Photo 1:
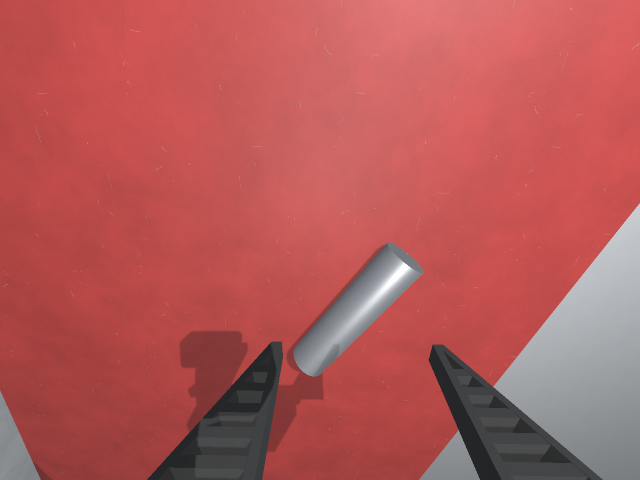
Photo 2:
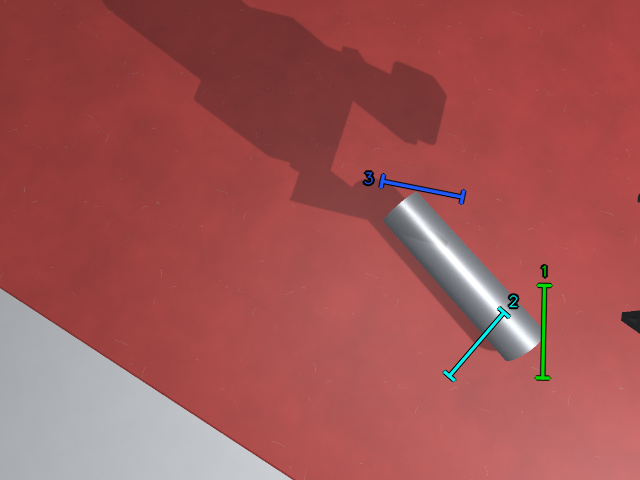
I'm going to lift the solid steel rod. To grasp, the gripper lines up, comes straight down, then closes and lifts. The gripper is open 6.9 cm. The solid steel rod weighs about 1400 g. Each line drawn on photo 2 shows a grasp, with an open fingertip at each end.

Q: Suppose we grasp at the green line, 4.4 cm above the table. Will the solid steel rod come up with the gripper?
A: No.
